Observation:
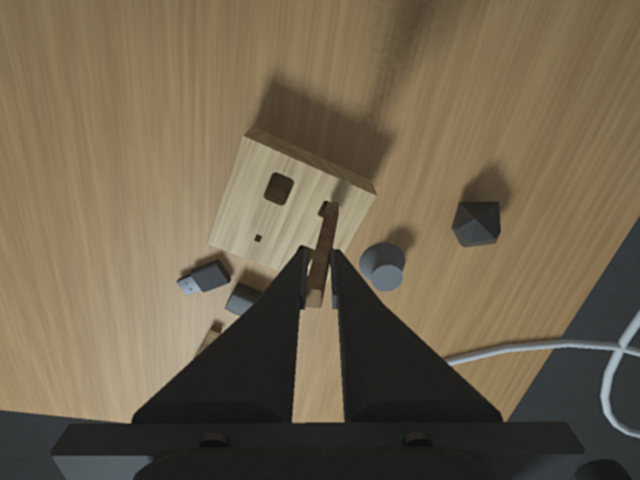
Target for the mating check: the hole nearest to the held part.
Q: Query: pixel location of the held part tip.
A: (333, 209)

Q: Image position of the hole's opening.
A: (327, 209)

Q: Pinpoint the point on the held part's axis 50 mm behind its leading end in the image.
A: (319, 268)

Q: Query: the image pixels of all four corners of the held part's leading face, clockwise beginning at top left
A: (327, 201), (339, 202), (338, 216), (327, 216)

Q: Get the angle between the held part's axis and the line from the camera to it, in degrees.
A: 27°

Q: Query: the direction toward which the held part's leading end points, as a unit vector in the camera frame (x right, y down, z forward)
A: [0.13, -0.53, 0.84]

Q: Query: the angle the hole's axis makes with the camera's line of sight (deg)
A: 22°

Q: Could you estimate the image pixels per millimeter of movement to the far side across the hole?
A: 1.8

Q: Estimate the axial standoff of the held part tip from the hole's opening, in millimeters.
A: 3 mm

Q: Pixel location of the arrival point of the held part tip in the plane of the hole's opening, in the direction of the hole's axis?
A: (332, 206)

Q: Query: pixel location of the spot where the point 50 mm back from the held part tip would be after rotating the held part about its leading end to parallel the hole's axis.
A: (337, 260)

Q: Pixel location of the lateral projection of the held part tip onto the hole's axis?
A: (327, 212)

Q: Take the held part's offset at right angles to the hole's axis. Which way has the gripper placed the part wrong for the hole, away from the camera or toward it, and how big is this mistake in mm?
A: Toward the camera, 2 mm.

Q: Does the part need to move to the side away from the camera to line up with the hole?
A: Yes

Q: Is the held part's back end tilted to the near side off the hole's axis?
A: no

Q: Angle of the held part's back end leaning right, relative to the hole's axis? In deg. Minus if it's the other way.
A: -8

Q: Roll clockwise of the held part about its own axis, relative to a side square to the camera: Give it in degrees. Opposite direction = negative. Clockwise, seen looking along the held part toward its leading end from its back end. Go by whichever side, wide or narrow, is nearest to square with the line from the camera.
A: -11

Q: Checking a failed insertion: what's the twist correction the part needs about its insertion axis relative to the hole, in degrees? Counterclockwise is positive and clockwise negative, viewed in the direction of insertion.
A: -25°

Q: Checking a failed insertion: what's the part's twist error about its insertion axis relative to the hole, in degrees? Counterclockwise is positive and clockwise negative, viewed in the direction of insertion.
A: 25°

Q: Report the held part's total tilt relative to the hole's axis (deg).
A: 9°
